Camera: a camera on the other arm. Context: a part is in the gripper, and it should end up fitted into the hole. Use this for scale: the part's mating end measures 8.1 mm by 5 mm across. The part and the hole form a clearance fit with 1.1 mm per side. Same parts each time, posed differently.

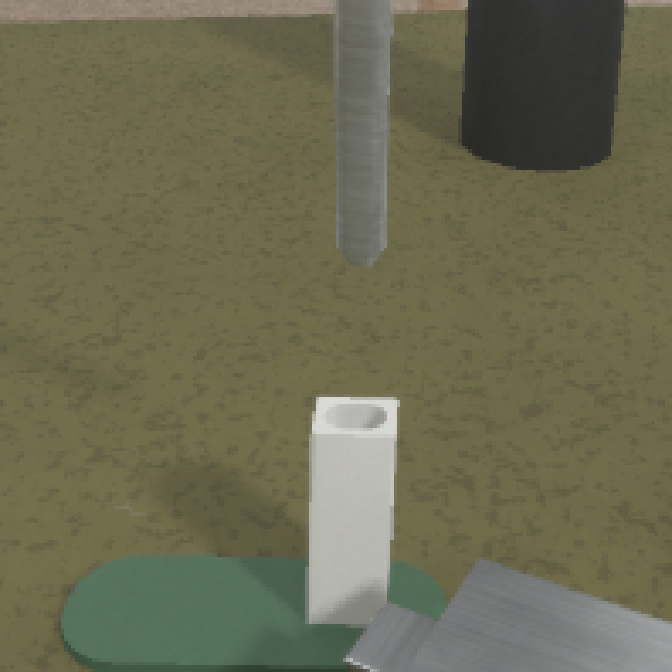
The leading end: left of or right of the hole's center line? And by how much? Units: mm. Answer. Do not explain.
0.2 mm left
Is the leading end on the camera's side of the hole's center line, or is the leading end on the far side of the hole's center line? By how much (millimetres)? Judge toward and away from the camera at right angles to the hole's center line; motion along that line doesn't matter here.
8.5 mm to the far side
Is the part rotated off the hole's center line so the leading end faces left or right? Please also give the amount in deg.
1.1° right
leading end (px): [360, 259]
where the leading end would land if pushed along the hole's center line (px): [355, 387]

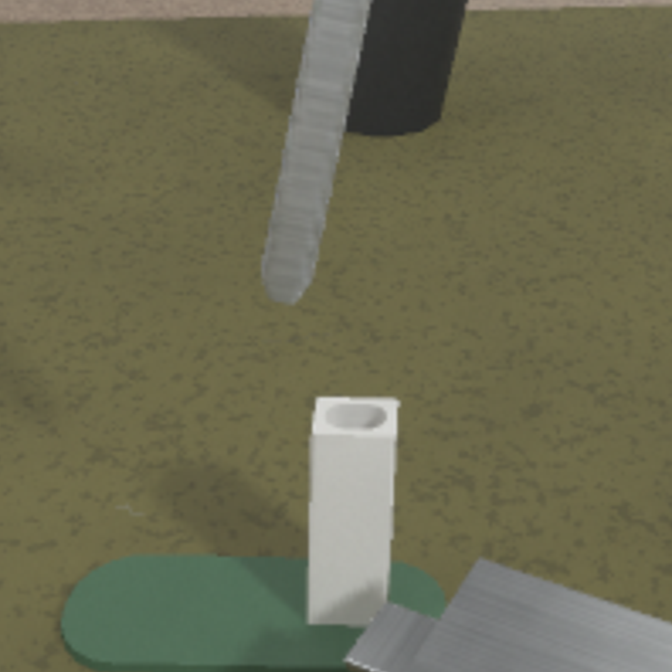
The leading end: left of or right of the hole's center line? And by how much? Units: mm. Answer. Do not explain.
12.3 mm left
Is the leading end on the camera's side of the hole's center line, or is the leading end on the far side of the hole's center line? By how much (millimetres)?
2.7 mm to the camera's side
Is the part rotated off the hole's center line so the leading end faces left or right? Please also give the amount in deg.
9.2° left
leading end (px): [282, 297]
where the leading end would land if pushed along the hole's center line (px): [279, 426]

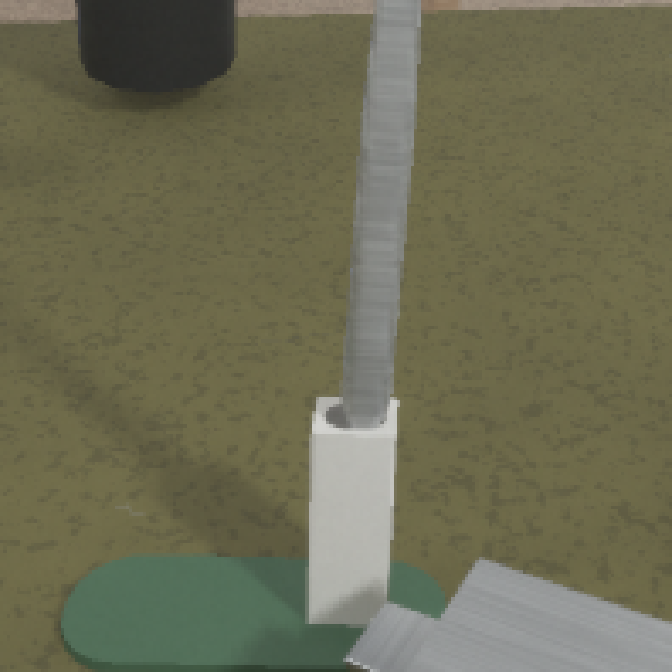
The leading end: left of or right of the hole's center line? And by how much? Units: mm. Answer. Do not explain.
1.3 mm right
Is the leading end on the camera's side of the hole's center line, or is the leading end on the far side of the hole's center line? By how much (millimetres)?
2.4 mm to the camera's side
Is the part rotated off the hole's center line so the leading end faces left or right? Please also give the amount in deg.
2.0° left
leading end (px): [363, 423]
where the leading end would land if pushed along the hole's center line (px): [363, 424]

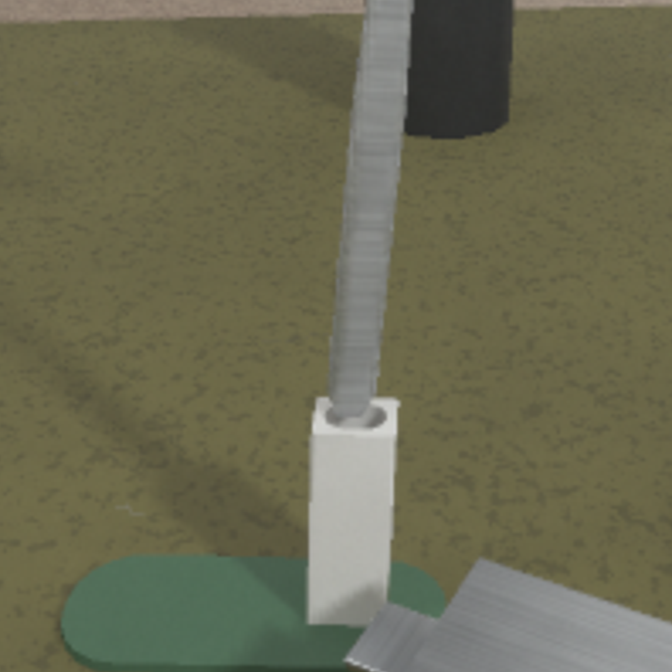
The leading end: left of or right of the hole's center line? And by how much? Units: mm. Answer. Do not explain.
1.1 mm left
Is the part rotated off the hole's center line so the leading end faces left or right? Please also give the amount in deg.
3.0° left
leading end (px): [349, 412]
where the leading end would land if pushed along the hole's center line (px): [349, 416]

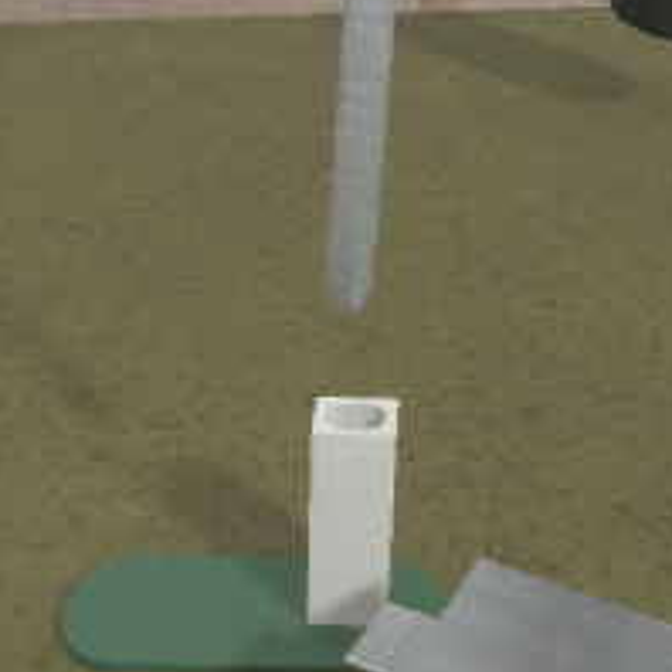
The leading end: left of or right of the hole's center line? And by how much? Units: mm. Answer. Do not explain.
2.2 mm left
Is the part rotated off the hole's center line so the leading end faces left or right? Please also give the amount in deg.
2.3° left
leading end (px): [346, 306]
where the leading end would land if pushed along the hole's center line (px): [342, 416]

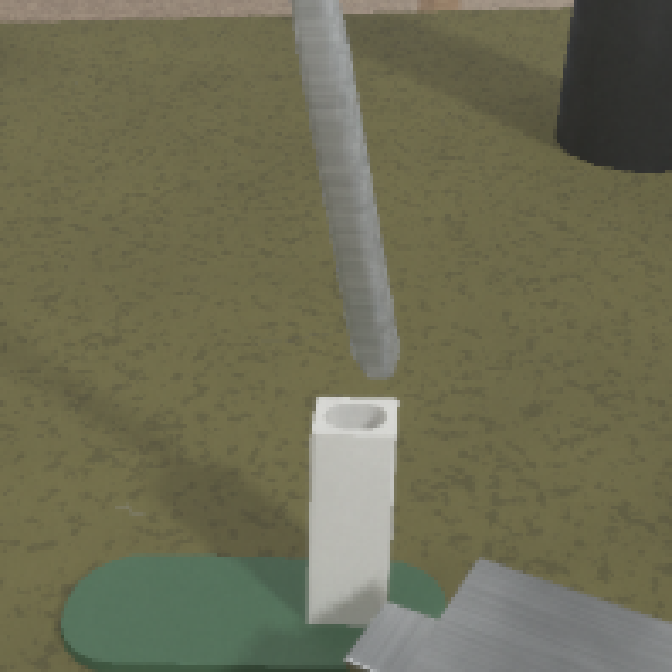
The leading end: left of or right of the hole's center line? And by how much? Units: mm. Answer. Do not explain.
3.6 mm right
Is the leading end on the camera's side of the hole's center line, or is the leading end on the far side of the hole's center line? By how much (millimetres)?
2.1 mm to the camera's side
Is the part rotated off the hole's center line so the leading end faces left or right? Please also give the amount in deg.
10.9° right
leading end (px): [379, 373]
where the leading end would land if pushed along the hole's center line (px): [377, 423]

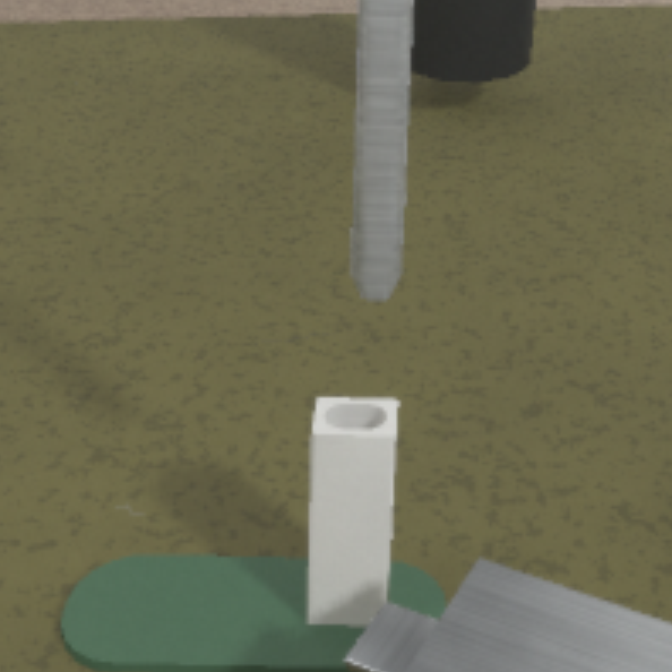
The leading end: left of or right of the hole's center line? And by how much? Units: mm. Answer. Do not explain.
2.4 mm right
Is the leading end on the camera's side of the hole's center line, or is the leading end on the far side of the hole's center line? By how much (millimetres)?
0.0 mm
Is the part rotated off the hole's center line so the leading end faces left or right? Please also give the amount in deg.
0.4° right
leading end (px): [375, 295]
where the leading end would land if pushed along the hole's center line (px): [370, 416]

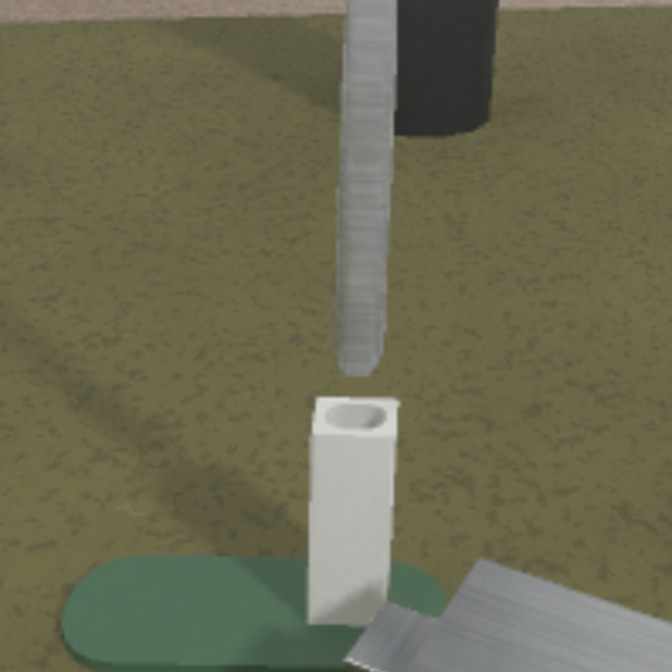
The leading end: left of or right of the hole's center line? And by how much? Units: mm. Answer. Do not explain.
0.0 mm
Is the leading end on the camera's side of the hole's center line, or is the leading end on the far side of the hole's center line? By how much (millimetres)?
0.0 mm
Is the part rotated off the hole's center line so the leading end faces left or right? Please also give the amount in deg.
0.0°
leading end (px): [357, 371]
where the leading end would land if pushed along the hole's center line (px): [355, 416]
